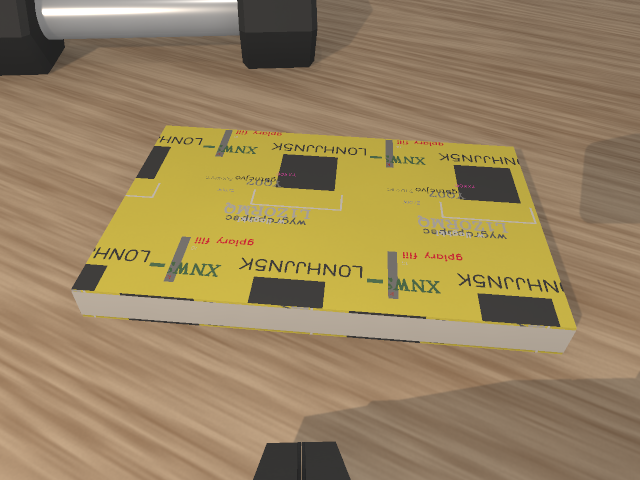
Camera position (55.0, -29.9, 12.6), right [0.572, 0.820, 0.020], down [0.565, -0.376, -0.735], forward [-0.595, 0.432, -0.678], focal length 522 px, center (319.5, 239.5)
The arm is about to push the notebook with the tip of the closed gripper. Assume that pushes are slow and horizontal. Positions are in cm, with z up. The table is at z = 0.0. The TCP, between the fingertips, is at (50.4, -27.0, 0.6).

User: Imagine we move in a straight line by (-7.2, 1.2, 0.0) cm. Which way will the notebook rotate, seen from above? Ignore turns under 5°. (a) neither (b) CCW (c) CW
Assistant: c
